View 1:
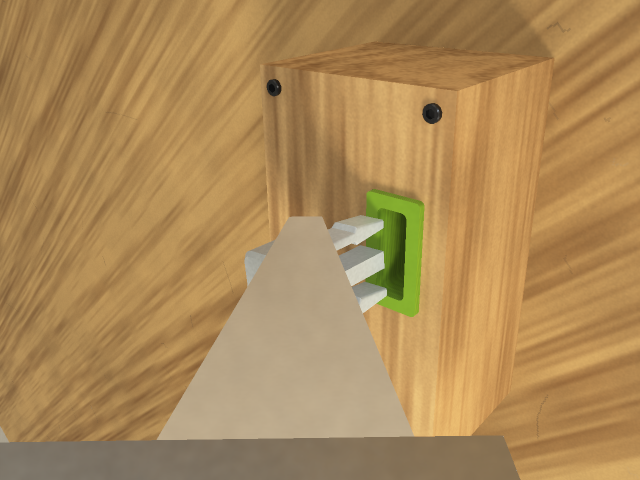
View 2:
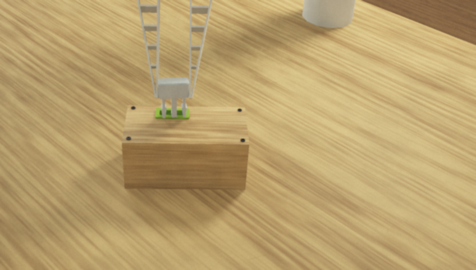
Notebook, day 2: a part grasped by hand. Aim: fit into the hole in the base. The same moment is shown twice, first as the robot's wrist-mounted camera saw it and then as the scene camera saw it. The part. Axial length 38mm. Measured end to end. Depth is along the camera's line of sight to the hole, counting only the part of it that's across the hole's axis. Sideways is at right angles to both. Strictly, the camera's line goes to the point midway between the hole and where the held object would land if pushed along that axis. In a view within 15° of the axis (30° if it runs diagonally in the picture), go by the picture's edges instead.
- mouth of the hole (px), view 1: (390, 255)
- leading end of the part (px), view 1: (373, 255)
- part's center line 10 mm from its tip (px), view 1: (348, 269)
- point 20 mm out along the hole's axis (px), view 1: (341, 285)
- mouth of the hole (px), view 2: (172, 112)
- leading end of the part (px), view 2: (174, 115)
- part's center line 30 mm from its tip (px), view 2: (173, 88)
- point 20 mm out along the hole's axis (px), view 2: (172, 94)
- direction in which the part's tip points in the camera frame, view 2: [-0.05, 0.78, 0.62]
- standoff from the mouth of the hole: 0.5 mm
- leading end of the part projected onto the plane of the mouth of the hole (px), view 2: (174, 115)
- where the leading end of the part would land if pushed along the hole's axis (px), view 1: (374, 255)
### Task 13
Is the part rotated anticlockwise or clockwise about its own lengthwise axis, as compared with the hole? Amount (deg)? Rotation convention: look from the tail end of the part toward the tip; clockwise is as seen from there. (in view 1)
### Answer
anticlockwise, 5 deg
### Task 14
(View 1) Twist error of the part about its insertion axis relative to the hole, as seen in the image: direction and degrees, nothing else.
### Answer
counterclockwise 5°
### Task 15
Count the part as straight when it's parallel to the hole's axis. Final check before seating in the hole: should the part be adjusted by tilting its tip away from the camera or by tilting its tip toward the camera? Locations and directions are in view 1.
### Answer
It should be adjusted by tilting its tip 2° away from the camera.
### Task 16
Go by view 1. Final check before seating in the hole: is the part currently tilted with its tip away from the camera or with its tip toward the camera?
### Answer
It is tilted with its tip 2° toward the camera.
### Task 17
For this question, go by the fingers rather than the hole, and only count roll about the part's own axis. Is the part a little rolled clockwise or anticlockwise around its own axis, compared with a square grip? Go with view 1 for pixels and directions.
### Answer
anticlockwise
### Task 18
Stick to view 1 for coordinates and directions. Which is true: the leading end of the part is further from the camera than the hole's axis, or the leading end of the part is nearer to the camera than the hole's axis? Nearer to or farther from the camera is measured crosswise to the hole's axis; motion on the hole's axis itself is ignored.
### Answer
further
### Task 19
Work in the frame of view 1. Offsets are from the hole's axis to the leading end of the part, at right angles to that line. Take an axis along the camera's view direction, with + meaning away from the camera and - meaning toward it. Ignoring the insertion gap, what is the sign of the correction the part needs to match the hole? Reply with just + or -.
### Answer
-
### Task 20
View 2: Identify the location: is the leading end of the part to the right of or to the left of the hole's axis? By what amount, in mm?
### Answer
right, 1.4 mm
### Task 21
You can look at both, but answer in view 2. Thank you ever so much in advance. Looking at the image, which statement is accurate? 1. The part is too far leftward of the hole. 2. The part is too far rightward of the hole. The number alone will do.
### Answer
2
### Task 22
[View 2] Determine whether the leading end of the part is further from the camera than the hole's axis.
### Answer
no
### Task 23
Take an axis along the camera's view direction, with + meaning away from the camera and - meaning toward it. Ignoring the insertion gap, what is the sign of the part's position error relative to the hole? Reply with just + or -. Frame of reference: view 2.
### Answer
-
